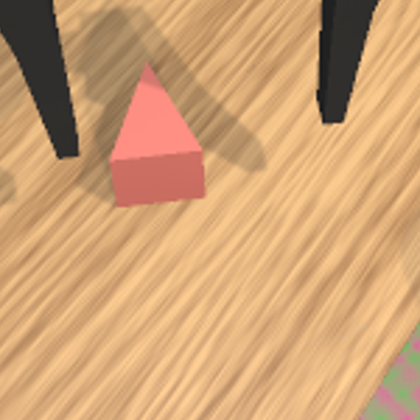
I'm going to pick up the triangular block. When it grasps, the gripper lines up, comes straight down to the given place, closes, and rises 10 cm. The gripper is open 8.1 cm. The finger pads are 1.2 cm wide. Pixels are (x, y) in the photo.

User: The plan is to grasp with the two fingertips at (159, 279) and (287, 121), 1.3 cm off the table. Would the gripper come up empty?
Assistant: Yes.
